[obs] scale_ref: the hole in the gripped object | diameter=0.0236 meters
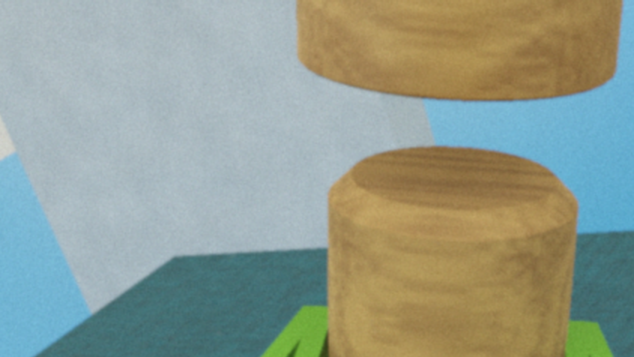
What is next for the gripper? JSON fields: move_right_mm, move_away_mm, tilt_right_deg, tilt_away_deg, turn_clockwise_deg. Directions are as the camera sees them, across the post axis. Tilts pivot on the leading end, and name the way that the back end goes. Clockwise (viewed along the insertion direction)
{"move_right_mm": 0.2, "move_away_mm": -1.7, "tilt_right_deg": 0, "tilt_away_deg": 0, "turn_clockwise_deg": 0}
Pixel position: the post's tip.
(454, 175)
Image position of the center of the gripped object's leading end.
(457, 62)
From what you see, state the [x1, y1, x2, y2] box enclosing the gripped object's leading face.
[297, 29, 614, 102]
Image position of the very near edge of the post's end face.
(453, 209)
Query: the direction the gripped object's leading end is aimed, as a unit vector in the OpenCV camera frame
[-0.05, 0.89, 0.46]
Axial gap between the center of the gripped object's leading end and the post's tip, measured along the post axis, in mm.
9.6 mm
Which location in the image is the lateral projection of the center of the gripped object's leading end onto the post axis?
(459, 67)
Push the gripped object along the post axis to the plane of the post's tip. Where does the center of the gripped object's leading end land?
(452, 169)
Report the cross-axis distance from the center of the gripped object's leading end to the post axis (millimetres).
1.7 mm
